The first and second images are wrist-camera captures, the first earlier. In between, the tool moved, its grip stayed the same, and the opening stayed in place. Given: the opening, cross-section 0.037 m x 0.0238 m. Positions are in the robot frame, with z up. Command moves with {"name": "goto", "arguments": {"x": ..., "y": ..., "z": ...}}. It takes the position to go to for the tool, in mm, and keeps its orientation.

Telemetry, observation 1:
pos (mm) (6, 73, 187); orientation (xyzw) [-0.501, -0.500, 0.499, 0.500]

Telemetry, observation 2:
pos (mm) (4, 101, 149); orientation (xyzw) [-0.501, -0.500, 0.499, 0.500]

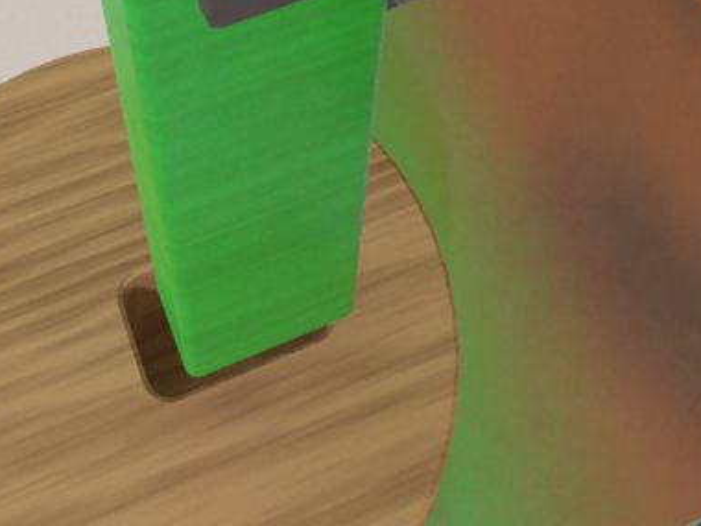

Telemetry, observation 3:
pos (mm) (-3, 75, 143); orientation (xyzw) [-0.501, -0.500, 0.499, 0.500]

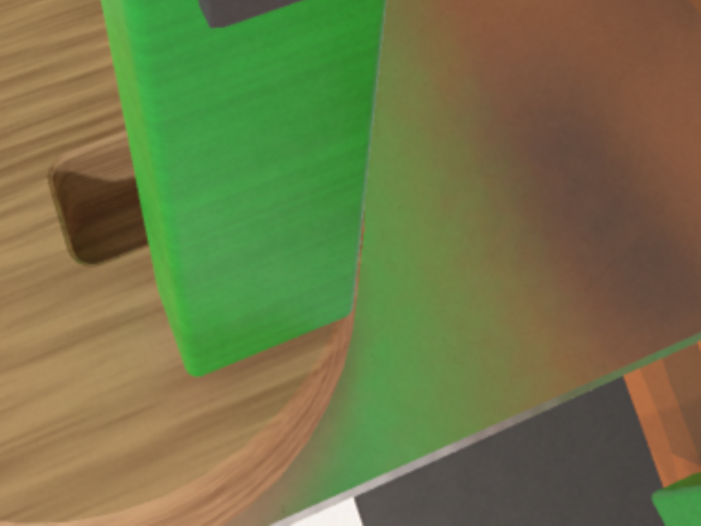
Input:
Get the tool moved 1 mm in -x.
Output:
{"name": "goto", "arguments": {"x": -4, "y": 75, "z": 143}}
